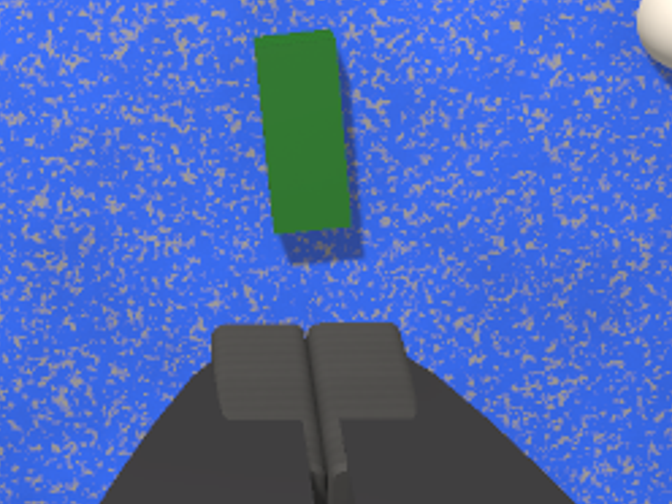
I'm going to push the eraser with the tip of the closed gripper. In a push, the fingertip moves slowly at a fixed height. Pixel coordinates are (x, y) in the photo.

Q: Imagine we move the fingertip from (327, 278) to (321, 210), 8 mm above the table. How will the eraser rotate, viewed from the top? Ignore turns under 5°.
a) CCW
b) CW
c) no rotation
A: c
